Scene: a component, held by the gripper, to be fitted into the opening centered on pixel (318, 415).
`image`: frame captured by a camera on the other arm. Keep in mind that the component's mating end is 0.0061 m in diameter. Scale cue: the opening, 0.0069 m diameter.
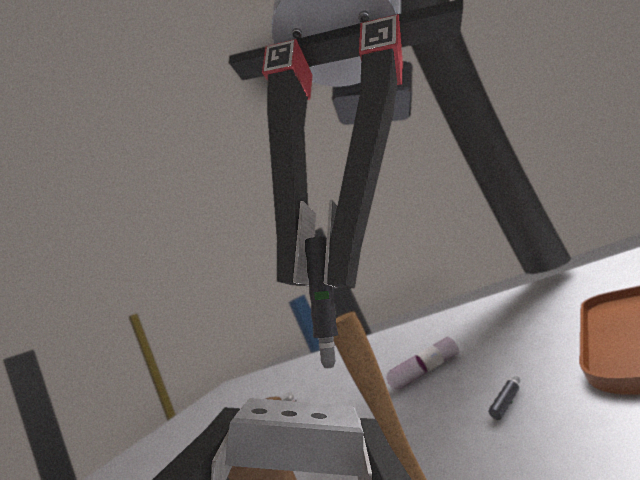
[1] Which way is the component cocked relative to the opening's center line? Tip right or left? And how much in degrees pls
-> 9.9° right
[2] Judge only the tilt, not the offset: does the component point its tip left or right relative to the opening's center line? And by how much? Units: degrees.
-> 9.9° right
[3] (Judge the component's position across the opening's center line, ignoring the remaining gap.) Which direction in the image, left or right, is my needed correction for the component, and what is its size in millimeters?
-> Left, 2.9 mm
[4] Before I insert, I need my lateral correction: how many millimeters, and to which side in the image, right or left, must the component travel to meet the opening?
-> 2.9 mm, left
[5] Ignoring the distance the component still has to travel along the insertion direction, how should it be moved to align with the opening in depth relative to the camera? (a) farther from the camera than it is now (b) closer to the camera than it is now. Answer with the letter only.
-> a
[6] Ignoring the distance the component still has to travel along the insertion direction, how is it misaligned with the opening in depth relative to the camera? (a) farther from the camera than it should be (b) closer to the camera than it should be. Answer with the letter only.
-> b
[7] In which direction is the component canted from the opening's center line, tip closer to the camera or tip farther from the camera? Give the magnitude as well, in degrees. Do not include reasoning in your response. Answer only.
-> 1.2° farther
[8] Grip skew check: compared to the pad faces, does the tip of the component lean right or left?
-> right
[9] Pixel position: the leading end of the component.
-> [328, 367]
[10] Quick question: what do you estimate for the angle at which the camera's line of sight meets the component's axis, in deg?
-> 78.6
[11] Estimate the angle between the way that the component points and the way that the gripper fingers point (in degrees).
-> 10.1
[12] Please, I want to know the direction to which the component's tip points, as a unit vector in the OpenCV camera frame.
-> [0.10, 0.97, -0.20]
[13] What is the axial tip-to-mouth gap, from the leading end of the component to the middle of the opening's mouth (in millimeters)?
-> 21.3
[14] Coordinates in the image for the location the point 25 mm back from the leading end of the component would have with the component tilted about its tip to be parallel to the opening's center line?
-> [332, 304]
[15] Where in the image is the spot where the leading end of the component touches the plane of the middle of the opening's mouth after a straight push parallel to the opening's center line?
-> [325, 425]
